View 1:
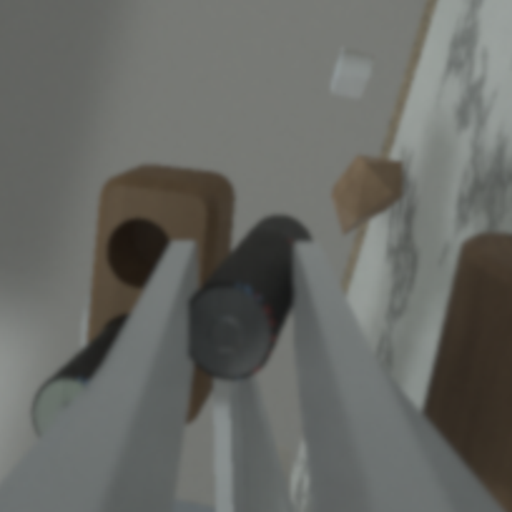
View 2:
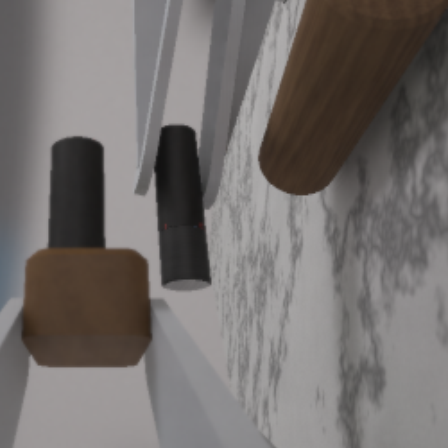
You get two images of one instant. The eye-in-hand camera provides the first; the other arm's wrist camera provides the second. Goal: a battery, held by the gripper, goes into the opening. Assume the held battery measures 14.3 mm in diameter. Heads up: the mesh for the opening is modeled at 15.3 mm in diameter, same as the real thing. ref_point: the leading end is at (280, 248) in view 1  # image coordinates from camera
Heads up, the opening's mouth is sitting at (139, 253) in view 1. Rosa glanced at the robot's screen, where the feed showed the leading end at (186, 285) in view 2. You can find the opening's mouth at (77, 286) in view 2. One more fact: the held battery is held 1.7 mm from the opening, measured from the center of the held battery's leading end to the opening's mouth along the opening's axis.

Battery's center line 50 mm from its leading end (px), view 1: (227, 331)
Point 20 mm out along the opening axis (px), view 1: (104, 278)
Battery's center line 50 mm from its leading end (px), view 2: (173, 134)
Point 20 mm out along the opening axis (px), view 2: (78, 218)
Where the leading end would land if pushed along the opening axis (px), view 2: (187, 291)
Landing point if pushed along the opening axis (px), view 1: (281, 246)
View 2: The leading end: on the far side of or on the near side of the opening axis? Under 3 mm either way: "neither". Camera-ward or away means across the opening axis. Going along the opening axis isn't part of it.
Far side
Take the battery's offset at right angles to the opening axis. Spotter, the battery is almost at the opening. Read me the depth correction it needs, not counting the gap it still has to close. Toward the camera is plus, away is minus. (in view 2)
+8.1 mm
